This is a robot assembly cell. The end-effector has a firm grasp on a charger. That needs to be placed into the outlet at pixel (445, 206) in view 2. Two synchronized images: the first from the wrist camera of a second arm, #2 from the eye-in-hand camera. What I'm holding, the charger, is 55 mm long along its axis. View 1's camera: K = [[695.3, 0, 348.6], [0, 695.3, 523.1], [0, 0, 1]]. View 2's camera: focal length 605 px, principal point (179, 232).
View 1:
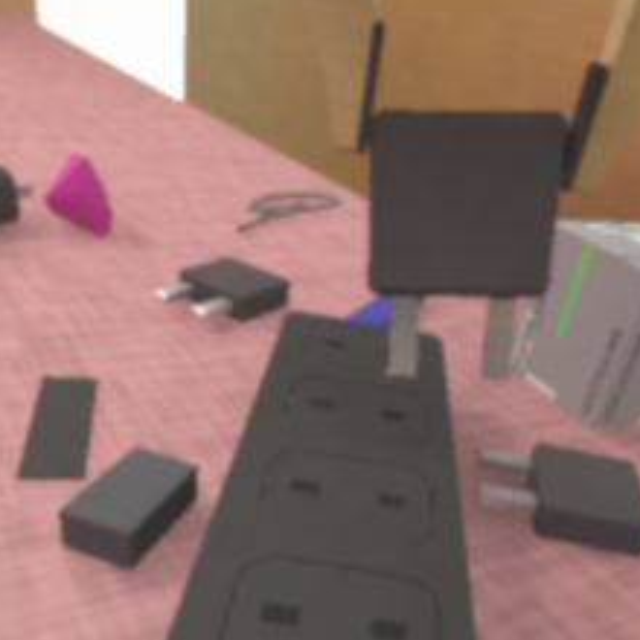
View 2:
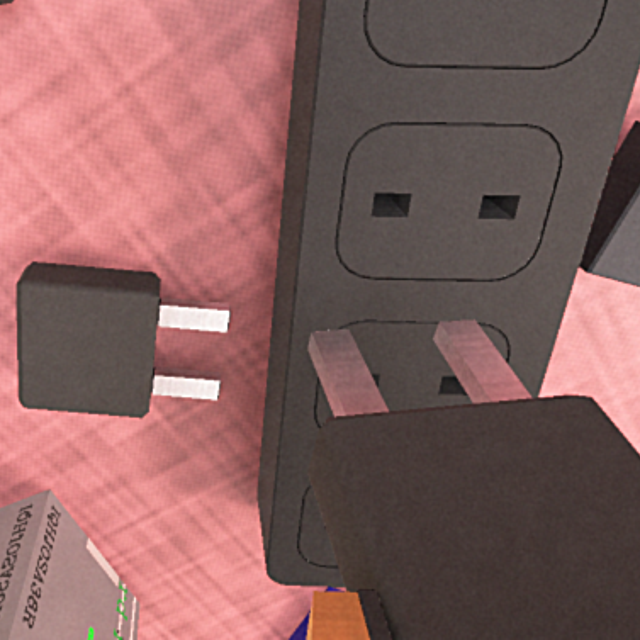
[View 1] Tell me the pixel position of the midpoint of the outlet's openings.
(349, 494)
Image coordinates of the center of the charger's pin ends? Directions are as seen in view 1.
(448, 377)
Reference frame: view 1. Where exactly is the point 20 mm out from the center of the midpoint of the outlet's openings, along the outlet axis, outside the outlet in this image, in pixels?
(362, 425)
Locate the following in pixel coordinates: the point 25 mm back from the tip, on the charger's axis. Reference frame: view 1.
(456, 265)
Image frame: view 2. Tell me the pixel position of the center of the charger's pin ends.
(390, 332)
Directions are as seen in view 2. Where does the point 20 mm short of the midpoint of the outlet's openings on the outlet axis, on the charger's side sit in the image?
(488, 247)
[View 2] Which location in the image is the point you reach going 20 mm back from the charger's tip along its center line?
(447, 434)
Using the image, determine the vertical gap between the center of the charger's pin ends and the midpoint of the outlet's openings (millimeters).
30.3 mm
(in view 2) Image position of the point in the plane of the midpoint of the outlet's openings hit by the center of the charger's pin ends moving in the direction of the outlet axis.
(347, 254)
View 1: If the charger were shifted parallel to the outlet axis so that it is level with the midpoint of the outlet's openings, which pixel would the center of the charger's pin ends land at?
(421, 480)
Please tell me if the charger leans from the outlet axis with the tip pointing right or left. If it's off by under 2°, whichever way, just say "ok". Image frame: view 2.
left
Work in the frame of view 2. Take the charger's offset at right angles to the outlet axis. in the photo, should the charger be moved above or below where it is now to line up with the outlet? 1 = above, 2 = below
1
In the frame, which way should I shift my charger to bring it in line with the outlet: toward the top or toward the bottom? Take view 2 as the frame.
top
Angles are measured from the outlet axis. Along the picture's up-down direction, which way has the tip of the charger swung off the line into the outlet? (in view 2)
Upward
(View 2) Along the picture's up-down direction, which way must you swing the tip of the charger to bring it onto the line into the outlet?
Downward
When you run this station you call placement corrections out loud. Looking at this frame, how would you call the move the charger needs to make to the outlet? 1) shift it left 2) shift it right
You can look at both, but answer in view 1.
1
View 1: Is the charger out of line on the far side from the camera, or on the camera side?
On the far side from the camera, 13.2 mm.
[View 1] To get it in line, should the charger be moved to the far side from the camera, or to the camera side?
To the camera side, 13.2 mm.
